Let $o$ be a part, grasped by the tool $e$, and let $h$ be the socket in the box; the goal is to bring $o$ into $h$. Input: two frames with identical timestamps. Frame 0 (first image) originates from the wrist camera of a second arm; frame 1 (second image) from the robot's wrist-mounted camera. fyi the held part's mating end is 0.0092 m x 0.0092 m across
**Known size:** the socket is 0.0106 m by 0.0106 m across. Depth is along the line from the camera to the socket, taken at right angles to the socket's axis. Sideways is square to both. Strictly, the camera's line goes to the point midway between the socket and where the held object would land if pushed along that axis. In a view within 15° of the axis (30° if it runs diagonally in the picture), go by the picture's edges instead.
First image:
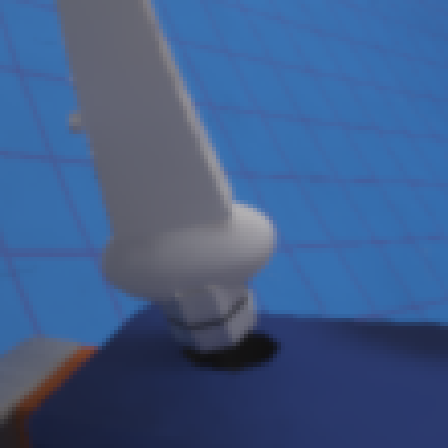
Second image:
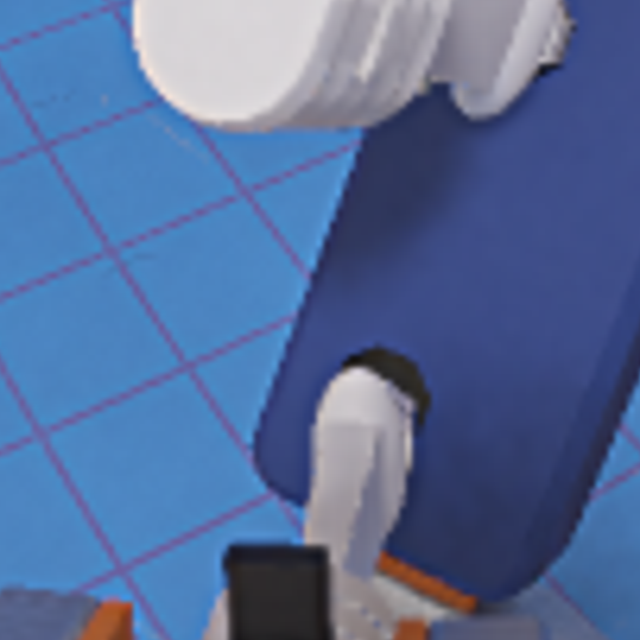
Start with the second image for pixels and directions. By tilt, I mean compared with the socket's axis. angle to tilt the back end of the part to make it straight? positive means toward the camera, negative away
-10°
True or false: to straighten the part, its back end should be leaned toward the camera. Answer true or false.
false
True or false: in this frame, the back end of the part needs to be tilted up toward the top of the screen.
True
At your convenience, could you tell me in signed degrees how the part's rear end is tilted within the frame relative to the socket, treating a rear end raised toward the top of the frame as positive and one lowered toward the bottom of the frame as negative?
-19°
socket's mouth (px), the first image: (231, 349)
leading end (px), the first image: (215, 321)
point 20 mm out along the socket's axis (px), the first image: (215, 179)
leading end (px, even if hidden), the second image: (370, 417)
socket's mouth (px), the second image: (381, 397)
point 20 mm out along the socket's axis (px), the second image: (297, 435)
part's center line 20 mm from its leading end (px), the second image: (348, 506)
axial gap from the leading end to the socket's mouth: 3.7 mm
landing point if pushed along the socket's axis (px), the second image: (384, 410)
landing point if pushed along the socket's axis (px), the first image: (219, 351)
